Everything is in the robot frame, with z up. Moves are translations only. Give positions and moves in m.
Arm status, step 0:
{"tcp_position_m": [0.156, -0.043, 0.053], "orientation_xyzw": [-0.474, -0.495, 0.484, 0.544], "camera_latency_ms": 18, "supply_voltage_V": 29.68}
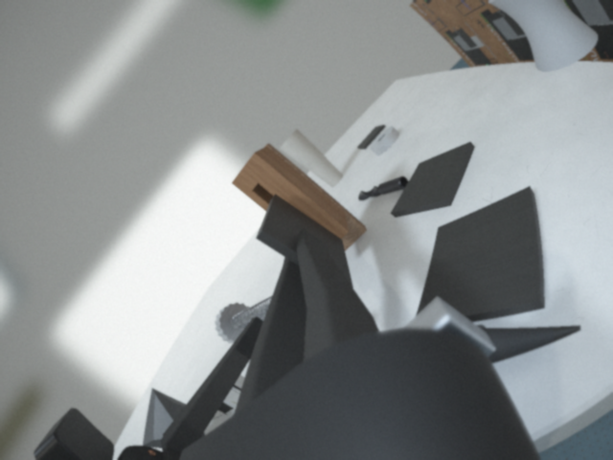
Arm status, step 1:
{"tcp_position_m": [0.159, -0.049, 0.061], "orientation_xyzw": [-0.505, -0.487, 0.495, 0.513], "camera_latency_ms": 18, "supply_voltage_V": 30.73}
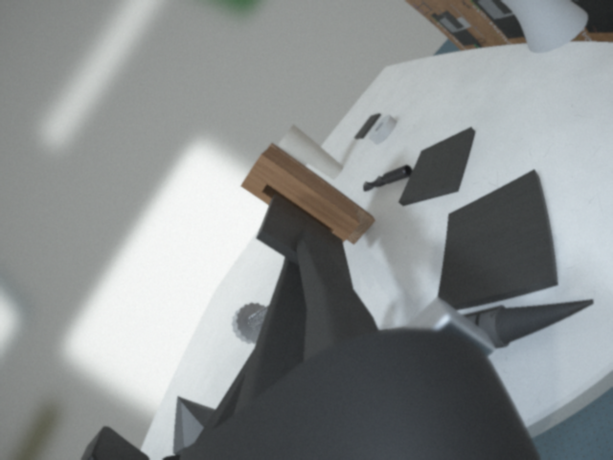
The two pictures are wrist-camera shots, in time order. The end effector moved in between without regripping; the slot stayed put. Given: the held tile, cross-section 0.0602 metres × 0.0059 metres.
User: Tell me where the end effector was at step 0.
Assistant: [0.156, -0.043, 0.053]
